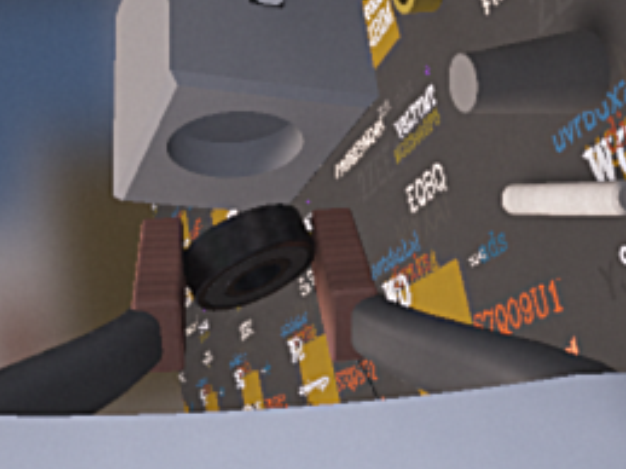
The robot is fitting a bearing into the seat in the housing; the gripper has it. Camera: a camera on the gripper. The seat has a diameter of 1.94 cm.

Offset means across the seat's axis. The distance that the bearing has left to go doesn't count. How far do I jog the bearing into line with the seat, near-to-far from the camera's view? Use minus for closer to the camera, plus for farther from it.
-4.5 mm

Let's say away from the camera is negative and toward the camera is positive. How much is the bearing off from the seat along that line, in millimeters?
-4.5 mm

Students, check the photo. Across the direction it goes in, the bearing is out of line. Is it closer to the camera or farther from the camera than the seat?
Farther

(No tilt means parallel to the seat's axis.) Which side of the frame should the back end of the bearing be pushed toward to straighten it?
Left

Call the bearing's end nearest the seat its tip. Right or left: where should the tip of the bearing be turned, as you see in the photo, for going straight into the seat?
right

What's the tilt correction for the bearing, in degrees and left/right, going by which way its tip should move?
21° right
